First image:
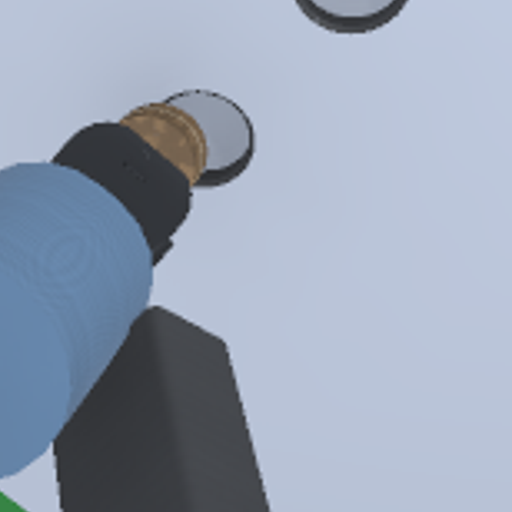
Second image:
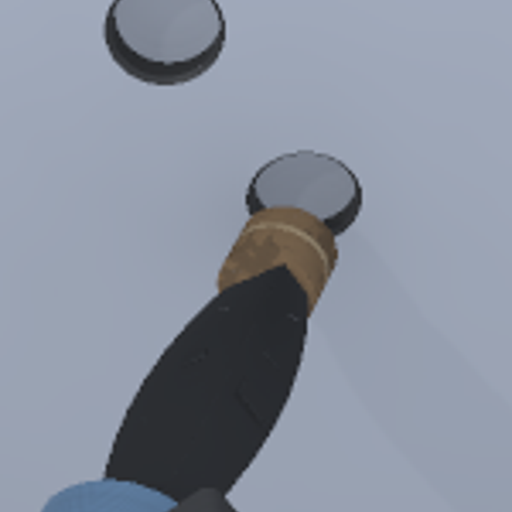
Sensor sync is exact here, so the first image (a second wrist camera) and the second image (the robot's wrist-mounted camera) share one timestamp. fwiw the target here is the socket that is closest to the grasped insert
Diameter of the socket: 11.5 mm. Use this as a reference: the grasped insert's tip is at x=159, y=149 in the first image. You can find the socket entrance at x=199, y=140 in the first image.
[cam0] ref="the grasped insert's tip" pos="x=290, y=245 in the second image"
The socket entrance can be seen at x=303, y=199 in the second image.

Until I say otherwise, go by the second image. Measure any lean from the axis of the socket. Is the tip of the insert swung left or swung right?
It's swung right.
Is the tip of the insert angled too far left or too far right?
Too far right
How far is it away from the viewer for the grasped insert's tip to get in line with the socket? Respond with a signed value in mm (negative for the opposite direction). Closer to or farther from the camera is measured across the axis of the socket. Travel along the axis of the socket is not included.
-4
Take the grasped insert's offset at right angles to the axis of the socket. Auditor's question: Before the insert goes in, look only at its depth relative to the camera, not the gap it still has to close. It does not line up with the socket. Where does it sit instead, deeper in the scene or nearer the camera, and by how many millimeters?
Deeper in the scene, 4 mm
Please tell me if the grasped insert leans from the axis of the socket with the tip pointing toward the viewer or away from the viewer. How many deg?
0°
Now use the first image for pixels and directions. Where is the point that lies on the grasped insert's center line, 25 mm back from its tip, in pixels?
x=110, y=199
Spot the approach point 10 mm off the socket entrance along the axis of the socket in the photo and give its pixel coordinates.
x=187, y=177
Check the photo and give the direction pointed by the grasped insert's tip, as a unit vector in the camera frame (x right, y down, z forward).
[0.39, -0.23, 0.89]
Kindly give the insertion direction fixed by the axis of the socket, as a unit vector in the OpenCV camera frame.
[0.33, -0.45, 0.83]
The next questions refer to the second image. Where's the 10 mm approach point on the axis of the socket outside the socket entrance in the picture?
x=297, y=255
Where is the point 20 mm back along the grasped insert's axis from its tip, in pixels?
x=232, y=355
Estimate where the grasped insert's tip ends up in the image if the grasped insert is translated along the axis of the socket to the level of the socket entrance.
x=291, y=228
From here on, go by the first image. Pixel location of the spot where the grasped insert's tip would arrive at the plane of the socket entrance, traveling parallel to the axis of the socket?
x=163, y=138
